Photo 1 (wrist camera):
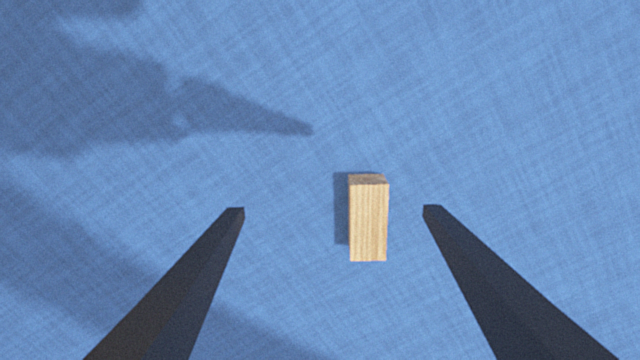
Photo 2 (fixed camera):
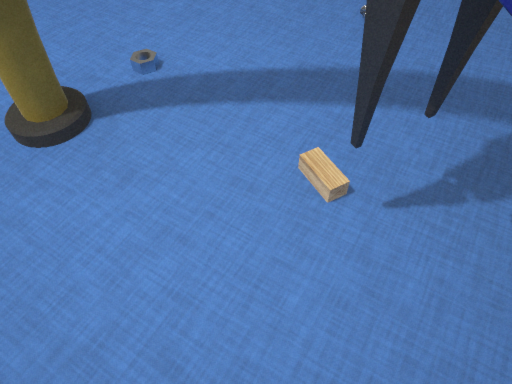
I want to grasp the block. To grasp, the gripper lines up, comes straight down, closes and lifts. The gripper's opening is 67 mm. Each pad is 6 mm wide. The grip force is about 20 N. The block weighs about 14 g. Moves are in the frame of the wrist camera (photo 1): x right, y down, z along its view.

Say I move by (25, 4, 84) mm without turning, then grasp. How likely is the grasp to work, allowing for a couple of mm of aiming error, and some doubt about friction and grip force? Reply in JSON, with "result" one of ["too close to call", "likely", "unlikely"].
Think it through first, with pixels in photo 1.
Open fingertips: (314, 206) and (422, 204)
Their height above the table: 15 mm
Way in: clear.
The fingers overlap it by 5 mm from their tips.
Width at the pads: 22 mm
Once gripped, the pads press on it head-on.
Weight: about 14 g
Center of mass: (367, 217), 11 mm horizontally from the middle of where it's gripped
The pads can hold that.
Answer: {"result": "likely"}
